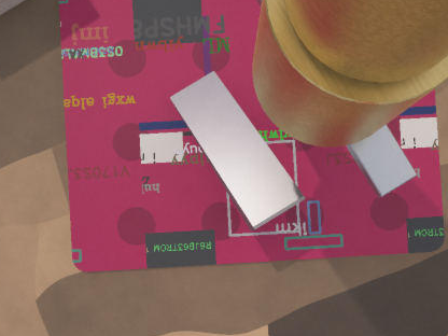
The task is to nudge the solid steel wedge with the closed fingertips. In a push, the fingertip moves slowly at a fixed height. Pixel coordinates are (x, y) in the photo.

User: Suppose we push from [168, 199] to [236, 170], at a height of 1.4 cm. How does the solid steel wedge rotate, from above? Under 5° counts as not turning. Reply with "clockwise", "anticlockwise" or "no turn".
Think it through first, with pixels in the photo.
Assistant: In the photo, it goes mostly right.
The center of mass is at [244, 167].
The push's line passes through the center of mass.
Pushing right, through the center of mass, slides it with almost no turn.
Answer: no turn
